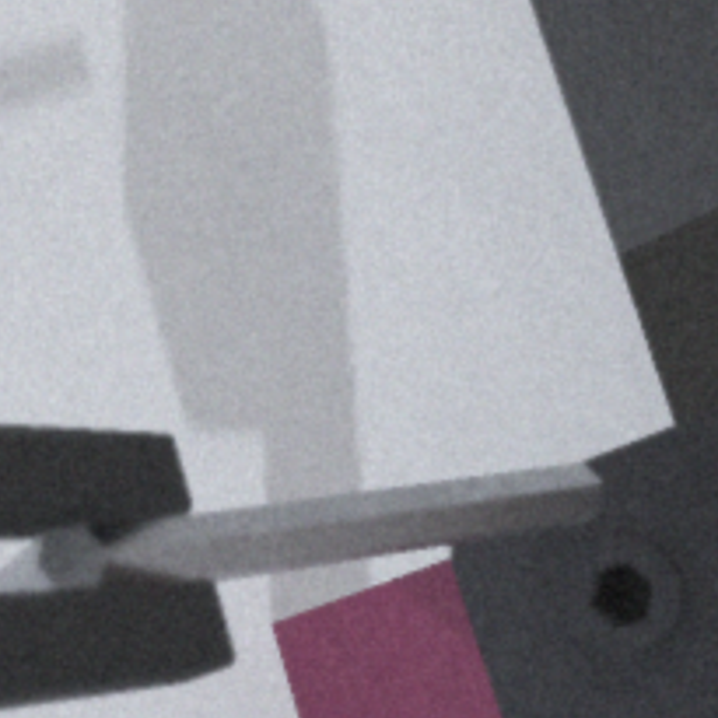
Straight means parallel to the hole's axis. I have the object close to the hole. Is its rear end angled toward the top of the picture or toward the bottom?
Bottom

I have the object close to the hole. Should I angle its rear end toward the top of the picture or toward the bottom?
Top

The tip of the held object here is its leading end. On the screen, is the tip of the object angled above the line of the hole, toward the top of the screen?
Yes

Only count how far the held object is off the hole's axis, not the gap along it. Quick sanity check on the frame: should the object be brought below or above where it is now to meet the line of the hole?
Below

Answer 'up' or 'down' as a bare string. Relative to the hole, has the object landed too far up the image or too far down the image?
up

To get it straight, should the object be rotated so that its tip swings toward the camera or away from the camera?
Away from the camera

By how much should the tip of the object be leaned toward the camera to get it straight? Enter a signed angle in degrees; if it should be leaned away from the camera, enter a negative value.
-22°

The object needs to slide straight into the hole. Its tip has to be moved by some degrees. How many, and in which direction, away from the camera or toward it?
22 degrees, away from the camera.
